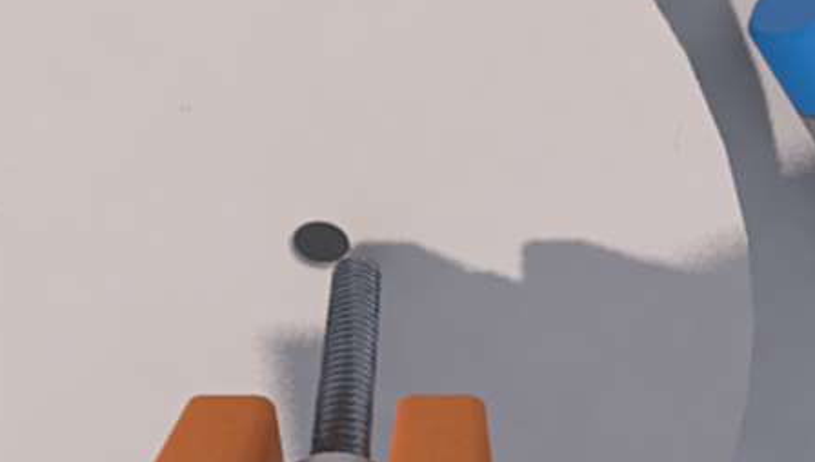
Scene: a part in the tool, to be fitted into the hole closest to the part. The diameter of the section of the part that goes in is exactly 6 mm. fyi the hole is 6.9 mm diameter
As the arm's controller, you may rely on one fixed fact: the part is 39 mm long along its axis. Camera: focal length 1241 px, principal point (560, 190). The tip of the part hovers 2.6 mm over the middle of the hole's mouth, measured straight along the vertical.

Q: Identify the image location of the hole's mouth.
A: (320, 247)
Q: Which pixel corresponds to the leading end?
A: (356, 274)
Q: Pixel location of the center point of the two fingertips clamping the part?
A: (342, 456)
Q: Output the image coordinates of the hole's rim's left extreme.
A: (291, 241)
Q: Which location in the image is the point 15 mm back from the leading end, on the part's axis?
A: (349, 358)
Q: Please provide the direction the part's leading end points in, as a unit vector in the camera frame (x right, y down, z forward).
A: [-0.08, -0.54, 0.84]
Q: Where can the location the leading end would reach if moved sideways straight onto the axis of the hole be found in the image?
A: (317, 259)
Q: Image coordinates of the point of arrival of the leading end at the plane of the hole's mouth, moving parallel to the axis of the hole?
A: (359, 261)
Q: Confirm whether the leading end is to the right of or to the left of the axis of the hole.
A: Right
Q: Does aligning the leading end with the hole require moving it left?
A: Yes
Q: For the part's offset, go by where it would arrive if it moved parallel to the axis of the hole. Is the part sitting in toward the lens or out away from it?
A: out
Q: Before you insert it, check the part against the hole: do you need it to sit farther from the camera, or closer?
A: Closer
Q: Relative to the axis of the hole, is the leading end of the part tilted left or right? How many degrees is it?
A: 3 degrees left
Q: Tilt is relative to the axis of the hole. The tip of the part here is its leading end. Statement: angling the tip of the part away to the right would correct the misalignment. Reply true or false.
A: true
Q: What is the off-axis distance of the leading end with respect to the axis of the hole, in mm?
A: 4.9
